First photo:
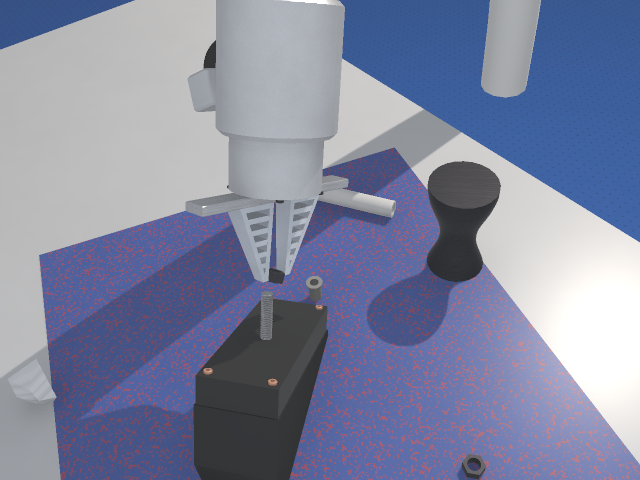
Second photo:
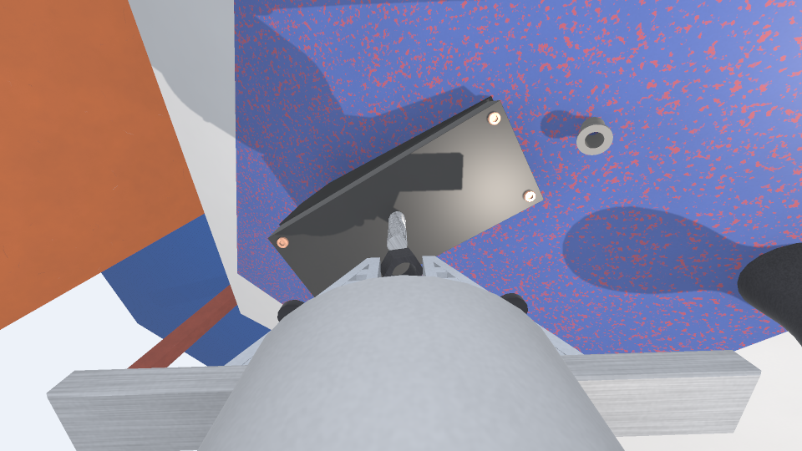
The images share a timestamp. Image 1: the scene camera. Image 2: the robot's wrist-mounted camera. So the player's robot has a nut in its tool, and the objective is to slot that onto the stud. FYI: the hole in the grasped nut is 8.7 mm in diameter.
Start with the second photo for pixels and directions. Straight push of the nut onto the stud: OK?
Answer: No. Swing the nut's tail end 16.8 deg to the left and 2.1 deg nearer to the camera, pivoting on its leading end. Move the nut 3 mm nearer to the camera. Then guide it straight on.
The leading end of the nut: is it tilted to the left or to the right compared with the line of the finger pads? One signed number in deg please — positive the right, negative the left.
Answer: -16.7
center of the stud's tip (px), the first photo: [267, 293]
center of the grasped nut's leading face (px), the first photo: [271, 280]
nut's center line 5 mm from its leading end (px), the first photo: [273, 273]
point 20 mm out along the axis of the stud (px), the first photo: [268, 264]
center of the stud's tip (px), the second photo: [397, 245]
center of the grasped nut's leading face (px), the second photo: [398, 264]
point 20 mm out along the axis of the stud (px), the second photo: [397, 269]
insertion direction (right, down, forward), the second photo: [-0.01, -0.34, 0.94]
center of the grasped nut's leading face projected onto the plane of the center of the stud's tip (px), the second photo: [398, 253]
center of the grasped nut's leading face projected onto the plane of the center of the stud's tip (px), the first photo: [271, 294]
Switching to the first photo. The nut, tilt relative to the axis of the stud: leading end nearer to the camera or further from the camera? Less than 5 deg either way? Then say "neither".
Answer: nearer
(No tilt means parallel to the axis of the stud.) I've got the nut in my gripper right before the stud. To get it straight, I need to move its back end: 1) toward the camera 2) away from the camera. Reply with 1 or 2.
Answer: 1
